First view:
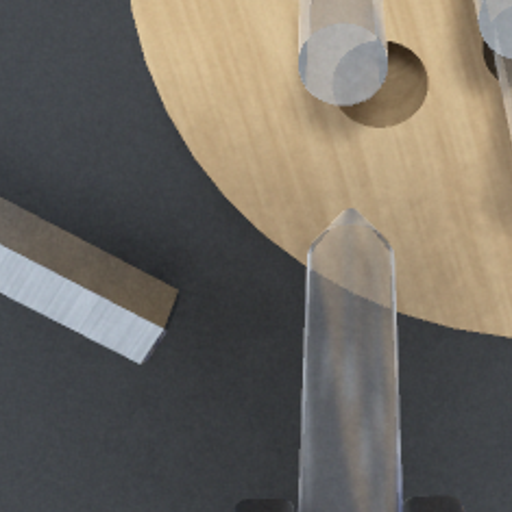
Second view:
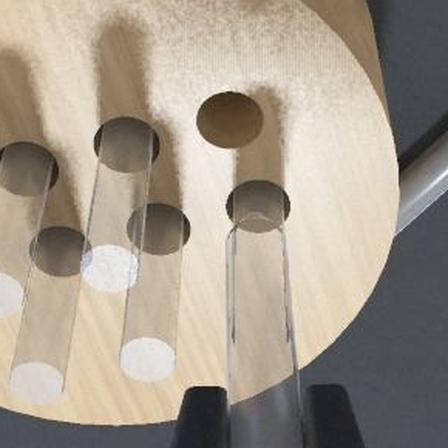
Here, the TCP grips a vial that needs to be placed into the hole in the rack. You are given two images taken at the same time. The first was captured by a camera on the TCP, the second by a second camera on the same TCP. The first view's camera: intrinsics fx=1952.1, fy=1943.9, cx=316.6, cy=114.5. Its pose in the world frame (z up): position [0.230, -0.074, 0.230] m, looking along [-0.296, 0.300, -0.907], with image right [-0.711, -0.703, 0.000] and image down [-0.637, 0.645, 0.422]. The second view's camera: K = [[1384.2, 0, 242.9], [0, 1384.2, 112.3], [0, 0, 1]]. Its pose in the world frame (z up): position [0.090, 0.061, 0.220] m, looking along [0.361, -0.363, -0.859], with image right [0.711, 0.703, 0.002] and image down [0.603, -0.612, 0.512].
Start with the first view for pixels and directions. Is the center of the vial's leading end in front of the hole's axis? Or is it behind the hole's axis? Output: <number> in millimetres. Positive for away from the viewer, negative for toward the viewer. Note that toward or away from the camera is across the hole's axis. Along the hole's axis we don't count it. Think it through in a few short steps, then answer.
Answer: The first view: tip at [351, 217], hole at [380, 84]
The second view: tip at [254, 217], hole at [229, 120]
Let g be the gap along the axis, d the offset away from the first view's camera, and s the offset to the right in the first view
s ≈ -3.6 mm
In the first view it looks 12.3 mm out along the axis: 0.41 g + 0.91 d + 0.02 s = 12.3
In the second view it looks 13.0 mm out along the axis: 0.52 g - 0.85 d + 0.06 s = 13.0
Solving: g = 27.4 mm, d = 1.2 mm
=> +1.2
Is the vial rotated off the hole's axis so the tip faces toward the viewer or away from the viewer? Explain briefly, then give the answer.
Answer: If it were straight, the vial would be seen about 28° from end-on
It's seen about 34° from end-on
Its rear end leans 34 - 28 = 6° away from the viewer, so its tip points toward the viewer
=> toward
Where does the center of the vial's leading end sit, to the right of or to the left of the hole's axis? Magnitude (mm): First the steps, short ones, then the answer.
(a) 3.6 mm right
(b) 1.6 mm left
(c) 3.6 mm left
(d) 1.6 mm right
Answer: Tip at [351, 217], hole at [380, 84]
Gap along the axis ≈ 27.7 mm
Pushed straight in, it lands at [347, 96]
Its miss has a component of 33.7 px to the left
Scale that way ≈ 9.36 px/mm
Offset = 33.7 / 9.36 = 3.6 mm
=> c
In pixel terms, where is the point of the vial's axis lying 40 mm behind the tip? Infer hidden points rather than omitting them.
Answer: [350, 507]
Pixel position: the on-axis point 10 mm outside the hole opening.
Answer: [383, 124]
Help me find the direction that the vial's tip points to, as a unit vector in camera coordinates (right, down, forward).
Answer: [0.02, -0.51, 0.86]
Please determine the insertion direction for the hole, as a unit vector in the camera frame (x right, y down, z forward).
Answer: [0.00, -0.42, 0.91]
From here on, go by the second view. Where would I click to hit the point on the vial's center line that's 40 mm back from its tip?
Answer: [263, 398]
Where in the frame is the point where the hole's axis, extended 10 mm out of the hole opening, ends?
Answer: [229, 156]
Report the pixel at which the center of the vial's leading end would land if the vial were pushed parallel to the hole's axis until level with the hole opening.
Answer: [253, 112]
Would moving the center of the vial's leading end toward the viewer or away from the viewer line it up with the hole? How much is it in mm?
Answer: away, 1.4 mm
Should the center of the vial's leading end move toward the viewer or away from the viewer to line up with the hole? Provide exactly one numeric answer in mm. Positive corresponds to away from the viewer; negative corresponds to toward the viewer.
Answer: +1.4
